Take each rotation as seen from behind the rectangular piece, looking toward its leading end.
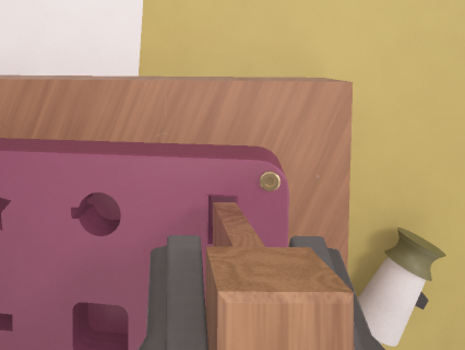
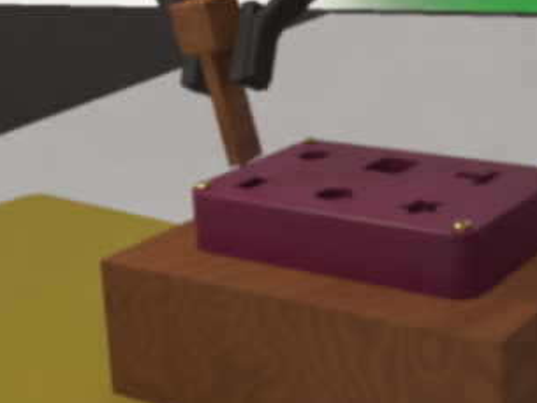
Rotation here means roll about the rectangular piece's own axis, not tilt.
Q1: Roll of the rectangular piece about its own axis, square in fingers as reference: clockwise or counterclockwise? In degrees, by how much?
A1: 0 degrees
